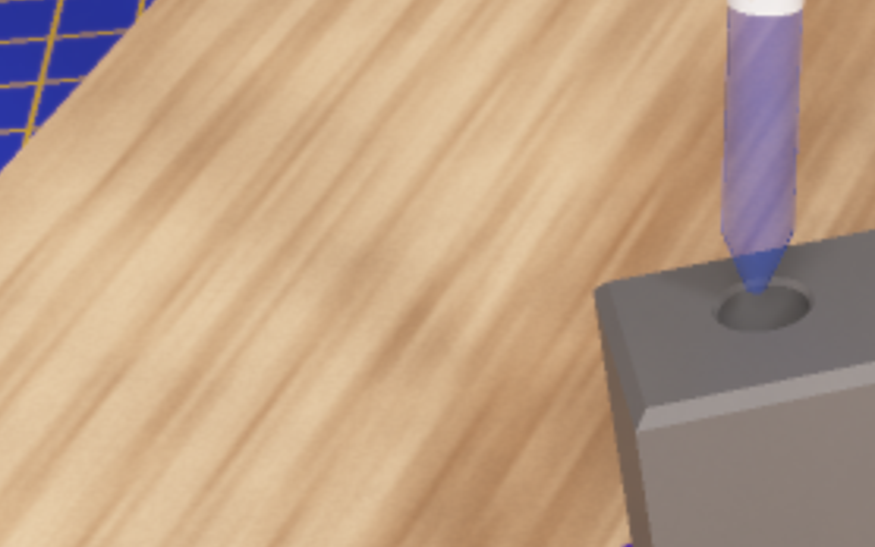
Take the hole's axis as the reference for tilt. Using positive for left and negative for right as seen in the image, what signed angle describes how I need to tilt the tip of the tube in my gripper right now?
-9°
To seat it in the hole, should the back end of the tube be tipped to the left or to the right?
left
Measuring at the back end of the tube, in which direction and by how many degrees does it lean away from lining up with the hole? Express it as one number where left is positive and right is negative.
-9°
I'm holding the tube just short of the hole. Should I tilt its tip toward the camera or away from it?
Away from the camera.
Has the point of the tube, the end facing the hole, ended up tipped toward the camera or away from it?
Toward the camera
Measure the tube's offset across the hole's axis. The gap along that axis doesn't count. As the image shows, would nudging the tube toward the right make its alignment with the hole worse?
No
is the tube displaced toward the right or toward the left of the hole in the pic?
toward the left
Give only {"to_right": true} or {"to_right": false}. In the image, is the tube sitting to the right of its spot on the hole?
{"to_right": false}
